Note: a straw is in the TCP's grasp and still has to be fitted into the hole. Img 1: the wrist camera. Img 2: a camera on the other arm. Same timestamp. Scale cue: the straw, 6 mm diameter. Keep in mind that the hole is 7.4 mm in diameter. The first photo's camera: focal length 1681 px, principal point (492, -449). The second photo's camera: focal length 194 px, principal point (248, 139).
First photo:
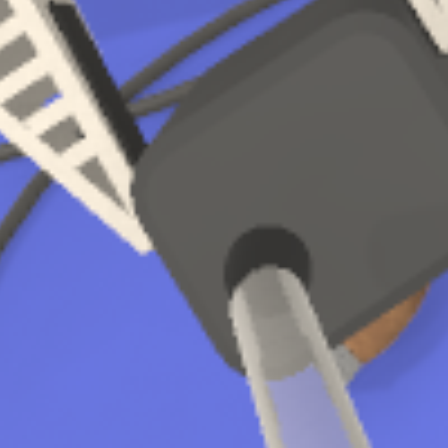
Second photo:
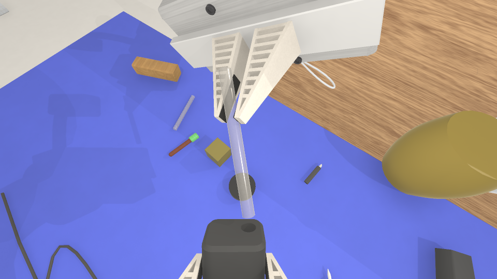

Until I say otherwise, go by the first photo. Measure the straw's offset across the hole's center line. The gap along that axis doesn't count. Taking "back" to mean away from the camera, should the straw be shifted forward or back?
forward

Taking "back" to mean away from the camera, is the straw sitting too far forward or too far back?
too far back

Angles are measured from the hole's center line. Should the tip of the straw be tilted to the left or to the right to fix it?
The tip should be tilted to the right.
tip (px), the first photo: (268, 305)
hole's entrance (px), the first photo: (268, 271)
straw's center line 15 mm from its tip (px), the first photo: (291, 372)
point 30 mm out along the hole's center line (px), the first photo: (222, 409)
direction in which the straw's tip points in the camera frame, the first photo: [-0.24, 0.11, 0.96]
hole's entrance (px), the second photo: (248, 227)
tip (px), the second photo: (248, 215)
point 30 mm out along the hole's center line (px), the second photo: (249, 167)
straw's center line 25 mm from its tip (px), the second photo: (240, 164)
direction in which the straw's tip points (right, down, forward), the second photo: [0.16, 0.99, 0.05]
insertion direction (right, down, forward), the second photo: [-0.02, 0.99, 0.16]
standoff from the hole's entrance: 5.4 mm
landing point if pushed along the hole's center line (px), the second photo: (248, 225)
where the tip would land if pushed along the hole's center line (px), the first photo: (275, 284)
